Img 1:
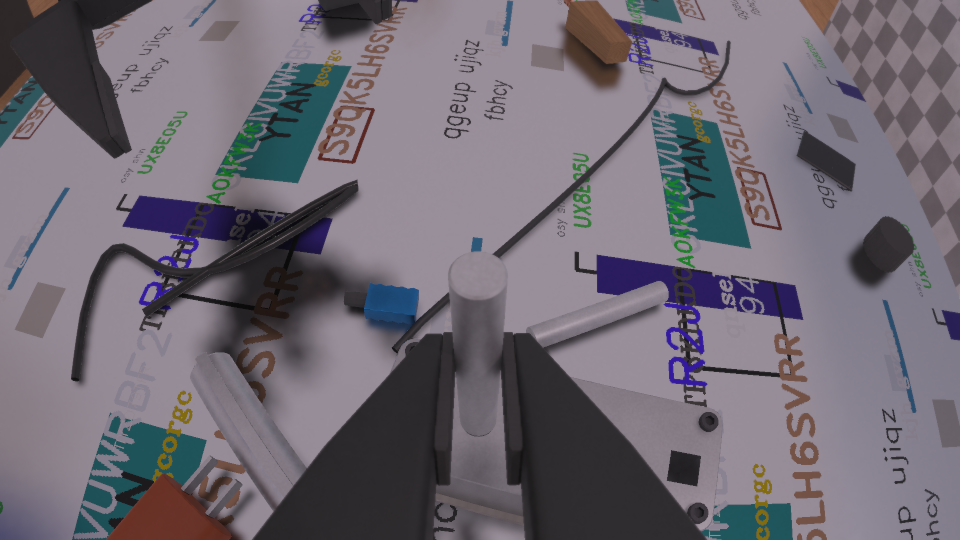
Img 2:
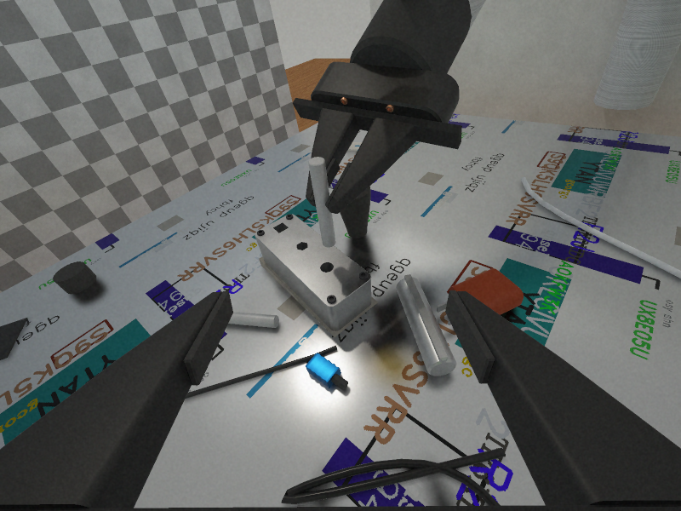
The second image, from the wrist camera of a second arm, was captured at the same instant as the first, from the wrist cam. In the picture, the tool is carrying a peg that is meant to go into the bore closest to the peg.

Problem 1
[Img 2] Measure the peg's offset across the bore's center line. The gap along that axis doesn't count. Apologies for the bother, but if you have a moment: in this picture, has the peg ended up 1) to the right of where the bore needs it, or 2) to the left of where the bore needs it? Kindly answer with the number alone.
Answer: 1
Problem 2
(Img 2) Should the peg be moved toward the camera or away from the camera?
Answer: toward the camera
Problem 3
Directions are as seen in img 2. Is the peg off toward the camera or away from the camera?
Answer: away from the camera
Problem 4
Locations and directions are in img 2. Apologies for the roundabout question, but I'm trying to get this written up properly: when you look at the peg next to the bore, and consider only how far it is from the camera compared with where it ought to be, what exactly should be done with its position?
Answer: Move it closer to the camera
